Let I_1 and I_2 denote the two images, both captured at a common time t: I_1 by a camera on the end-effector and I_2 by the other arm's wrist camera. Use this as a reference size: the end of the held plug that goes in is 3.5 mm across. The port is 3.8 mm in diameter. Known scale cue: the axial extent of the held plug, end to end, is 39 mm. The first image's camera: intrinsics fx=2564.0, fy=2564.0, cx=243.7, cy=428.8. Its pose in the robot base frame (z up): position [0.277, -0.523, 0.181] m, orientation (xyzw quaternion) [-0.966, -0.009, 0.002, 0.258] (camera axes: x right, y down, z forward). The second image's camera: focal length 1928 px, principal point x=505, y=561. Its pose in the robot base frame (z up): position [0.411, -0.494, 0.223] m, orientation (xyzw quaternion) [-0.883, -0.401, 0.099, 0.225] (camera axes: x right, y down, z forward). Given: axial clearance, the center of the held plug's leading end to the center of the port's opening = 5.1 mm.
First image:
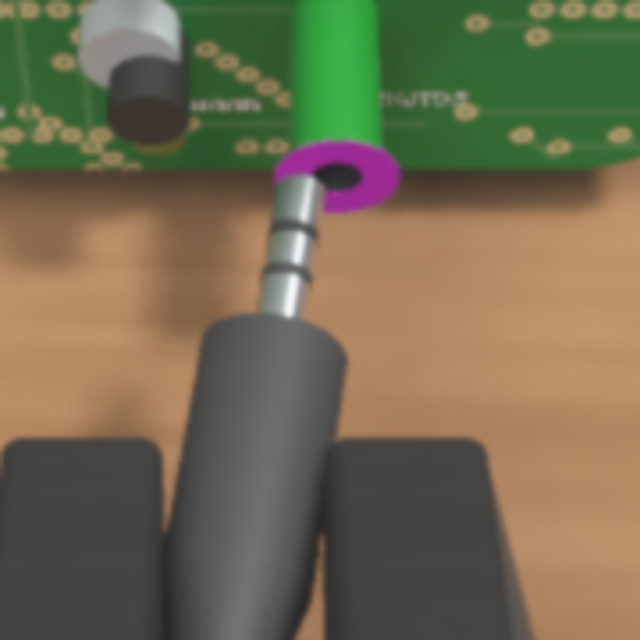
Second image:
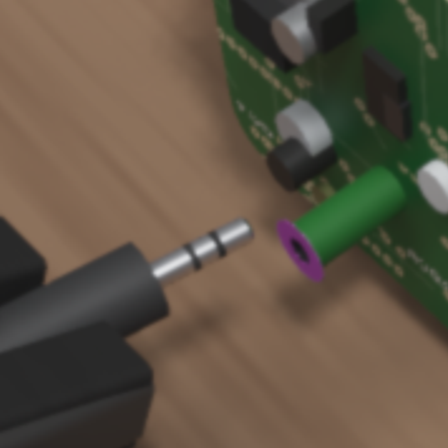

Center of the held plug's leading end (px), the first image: x=301, y=184
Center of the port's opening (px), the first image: x=337, y=177
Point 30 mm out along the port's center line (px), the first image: x=345, y=542
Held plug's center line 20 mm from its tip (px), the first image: x=261, y=429
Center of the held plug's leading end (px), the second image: x=249, y=227
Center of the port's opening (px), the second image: x=300, y=250
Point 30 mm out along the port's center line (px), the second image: x=108, y=383
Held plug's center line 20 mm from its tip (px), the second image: x=105, y=301
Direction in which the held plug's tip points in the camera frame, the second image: [0.83, -0.49, 0.27]
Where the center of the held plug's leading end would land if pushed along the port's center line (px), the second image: x=281, y=205
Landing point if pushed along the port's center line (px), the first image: x=301, y=124
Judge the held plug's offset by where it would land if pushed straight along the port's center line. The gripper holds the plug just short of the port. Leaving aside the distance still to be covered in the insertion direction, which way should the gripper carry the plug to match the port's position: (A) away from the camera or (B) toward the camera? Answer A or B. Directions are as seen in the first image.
A
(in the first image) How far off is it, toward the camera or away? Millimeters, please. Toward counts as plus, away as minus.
+6.4 mm
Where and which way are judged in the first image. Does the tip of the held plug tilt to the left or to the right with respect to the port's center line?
Right
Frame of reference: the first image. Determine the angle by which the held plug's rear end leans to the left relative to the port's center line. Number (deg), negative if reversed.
8
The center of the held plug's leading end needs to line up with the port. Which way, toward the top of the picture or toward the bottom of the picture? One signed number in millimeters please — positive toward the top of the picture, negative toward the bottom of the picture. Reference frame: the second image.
-5.8
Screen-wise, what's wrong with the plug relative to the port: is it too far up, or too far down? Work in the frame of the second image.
It's too far up on the screen.
